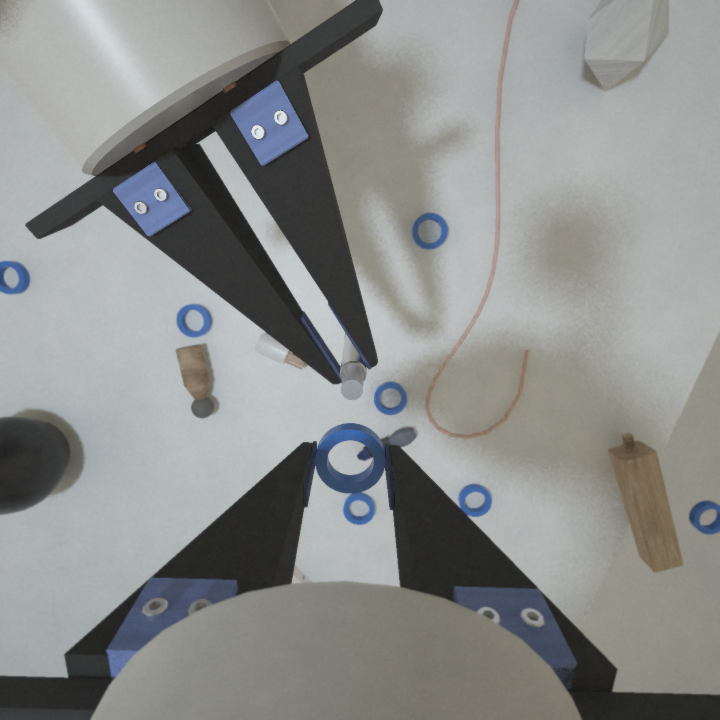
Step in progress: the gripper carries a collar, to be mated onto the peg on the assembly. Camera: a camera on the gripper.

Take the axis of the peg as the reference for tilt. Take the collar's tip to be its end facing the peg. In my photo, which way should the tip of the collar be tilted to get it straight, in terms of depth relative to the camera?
Toward the camera
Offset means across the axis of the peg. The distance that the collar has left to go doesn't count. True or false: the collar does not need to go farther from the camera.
True
